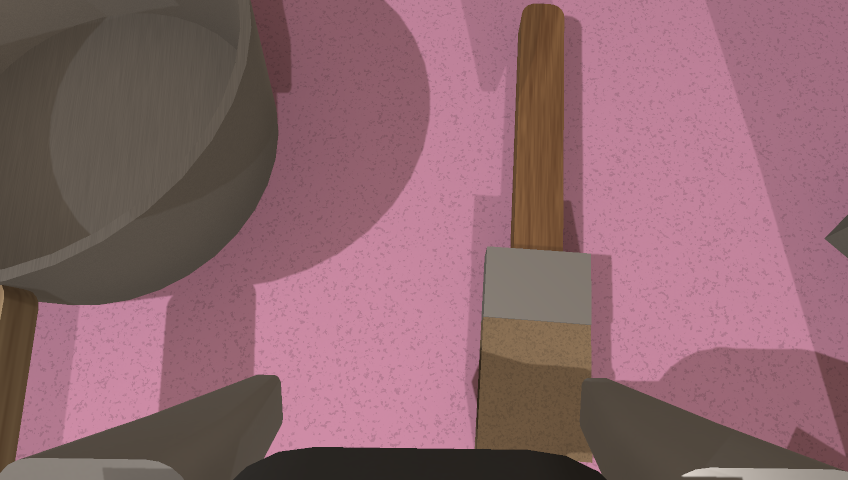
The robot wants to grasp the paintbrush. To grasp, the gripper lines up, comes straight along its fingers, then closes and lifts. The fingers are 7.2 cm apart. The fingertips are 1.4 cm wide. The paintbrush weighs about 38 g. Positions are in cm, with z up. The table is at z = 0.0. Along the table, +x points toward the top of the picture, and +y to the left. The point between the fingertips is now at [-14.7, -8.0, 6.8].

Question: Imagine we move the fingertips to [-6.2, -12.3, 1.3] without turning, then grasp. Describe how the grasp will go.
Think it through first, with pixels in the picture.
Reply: Open fingertips: [449, 178] and [639, 178]
Their height above the table: 1.3 cm
Way in: clear.
The fingers overlap it by 0.3 cm from their tips.
Width at the pads: 1.8 cm
Once gripped, the pads press on it about 5° from head-on.
Weight: about 38 g
Center of mass: [536, 242]
The pads can hold that.
Answer: It's held firmly, and lifts cleanly.
